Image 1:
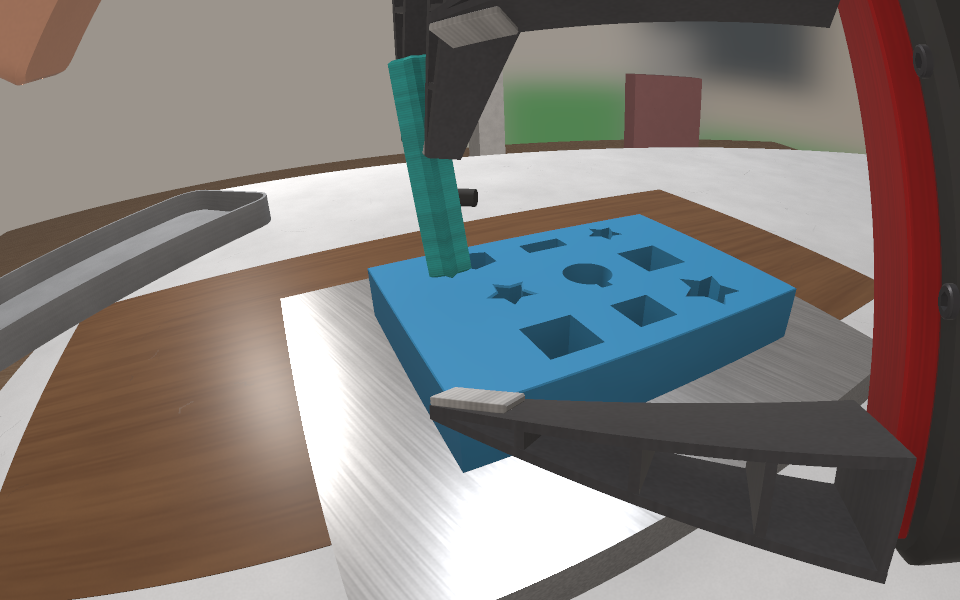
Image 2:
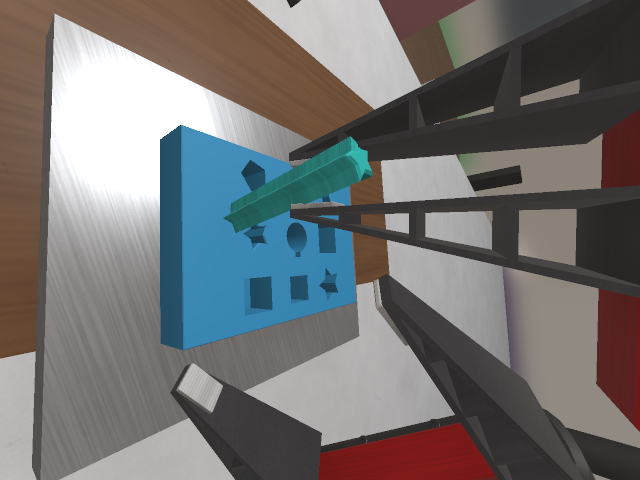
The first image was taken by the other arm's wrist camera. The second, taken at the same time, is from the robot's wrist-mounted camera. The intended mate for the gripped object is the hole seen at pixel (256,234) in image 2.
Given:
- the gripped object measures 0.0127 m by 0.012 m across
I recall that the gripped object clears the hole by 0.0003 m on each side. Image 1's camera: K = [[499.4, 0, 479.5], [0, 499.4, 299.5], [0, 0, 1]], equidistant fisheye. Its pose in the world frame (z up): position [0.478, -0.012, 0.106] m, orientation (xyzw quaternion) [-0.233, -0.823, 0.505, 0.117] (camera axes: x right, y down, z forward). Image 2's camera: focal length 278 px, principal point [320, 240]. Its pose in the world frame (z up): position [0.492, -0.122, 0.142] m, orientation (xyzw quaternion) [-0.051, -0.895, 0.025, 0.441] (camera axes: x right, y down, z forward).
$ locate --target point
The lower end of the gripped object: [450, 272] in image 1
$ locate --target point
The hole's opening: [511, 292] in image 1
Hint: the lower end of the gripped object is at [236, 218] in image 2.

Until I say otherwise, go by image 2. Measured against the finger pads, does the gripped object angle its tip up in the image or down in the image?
Down
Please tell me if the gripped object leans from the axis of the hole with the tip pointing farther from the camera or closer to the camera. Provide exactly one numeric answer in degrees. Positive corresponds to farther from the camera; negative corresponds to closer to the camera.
2.9
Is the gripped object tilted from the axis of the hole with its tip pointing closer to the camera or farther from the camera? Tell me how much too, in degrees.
2.9 degrees farther
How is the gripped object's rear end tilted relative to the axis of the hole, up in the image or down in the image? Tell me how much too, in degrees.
7.3 degrees up
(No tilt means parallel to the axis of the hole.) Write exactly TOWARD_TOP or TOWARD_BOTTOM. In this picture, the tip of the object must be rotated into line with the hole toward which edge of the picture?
TOWARD_TOP
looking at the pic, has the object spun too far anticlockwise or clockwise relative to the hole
anticlockwise
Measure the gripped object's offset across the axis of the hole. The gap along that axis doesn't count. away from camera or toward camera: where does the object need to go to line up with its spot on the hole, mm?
away from camera, 16.2 mm
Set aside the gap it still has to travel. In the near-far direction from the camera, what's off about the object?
It's too near the camera.
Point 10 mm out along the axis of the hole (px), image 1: [510, 262]
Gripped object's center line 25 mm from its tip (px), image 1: [434, 191]
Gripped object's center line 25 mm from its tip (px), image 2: [273, 201]
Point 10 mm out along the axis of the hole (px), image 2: [270, 232]
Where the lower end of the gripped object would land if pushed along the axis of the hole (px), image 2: [224, 221]
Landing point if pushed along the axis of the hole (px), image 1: [452, 298]
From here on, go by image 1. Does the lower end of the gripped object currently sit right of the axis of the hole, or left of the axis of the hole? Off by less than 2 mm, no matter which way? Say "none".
Left
